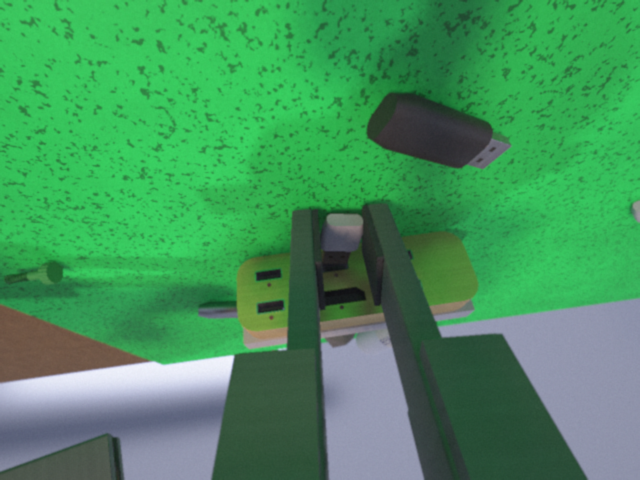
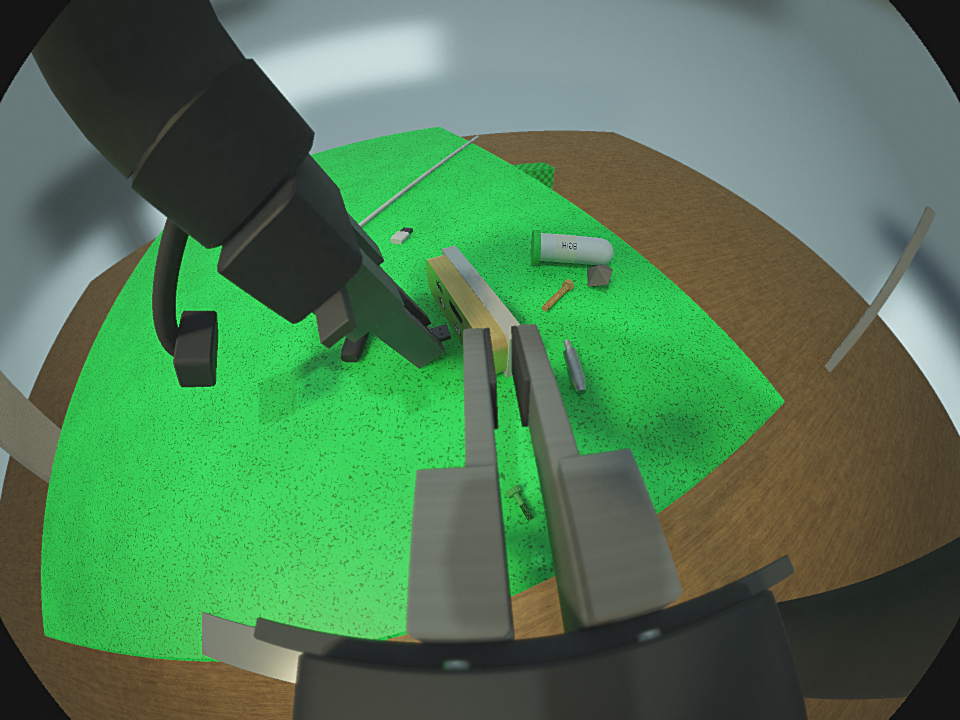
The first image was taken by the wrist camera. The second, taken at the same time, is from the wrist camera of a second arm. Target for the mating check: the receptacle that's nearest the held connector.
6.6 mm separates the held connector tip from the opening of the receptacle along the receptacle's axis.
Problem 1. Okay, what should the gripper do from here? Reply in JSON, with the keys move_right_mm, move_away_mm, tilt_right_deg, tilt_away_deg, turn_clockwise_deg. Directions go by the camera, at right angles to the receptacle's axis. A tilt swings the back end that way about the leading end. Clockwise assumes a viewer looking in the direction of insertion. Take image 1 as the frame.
{"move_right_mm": 0.0, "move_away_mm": 0.0, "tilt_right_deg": -8, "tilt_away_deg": -8, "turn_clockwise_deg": -4}
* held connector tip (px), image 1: (334, 259)
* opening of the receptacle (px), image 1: (334, 265)
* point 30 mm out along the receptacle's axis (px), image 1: (334, 235)
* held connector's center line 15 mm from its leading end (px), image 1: (339, 240)
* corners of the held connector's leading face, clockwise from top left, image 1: (321, 255), (346, 255), (347, 263), (322, 263)
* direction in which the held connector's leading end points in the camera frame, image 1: [-0.11, 0.60, 0.80]
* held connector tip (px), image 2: (448, 331)
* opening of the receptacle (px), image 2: (457, 328)
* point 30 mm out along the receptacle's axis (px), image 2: (419, 341)
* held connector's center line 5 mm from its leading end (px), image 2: (442, 333)
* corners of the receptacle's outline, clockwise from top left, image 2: (453, 320), (460, 331), (460, 336), (454, 325)
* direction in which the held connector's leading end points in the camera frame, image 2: [0.95, -0.30, 0.07]
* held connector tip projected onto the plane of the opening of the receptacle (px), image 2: (457, 328)
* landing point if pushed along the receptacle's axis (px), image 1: (334, 265)
